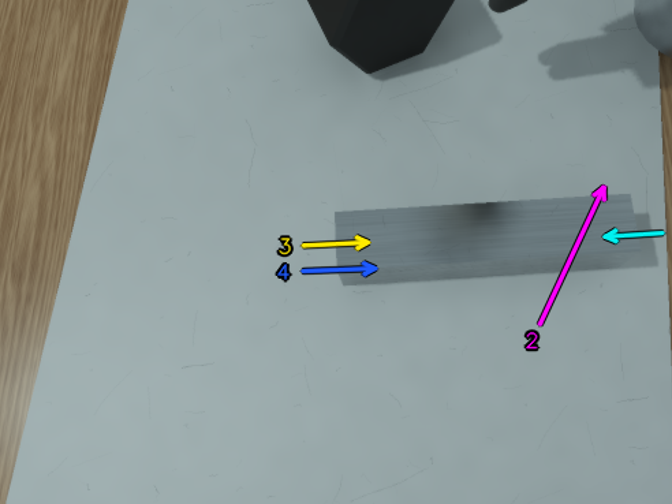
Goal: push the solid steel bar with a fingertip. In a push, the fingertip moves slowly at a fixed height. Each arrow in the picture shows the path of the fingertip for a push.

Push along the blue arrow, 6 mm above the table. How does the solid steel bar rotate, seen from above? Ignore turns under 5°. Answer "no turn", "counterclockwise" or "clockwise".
no turn
